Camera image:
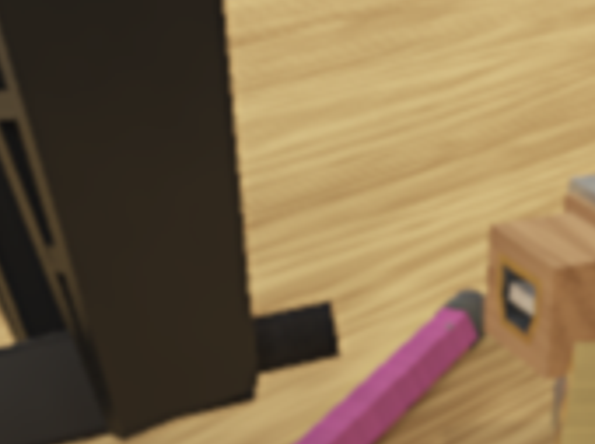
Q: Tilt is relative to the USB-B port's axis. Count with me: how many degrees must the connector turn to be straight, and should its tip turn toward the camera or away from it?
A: 9 degrees, away from the camera.
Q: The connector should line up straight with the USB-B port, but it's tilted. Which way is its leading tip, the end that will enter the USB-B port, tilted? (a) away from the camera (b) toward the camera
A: b
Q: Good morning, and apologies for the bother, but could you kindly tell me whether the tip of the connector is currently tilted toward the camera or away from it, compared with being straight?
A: Toward
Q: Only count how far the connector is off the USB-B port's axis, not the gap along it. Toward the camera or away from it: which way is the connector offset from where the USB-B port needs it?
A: Away
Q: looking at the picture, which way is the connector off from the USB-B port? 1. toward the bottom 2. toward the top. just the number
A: 2
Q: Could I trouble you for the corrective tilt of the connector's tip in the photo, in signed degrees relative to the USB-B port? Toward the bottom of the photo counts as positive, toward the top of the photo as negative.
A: +2°
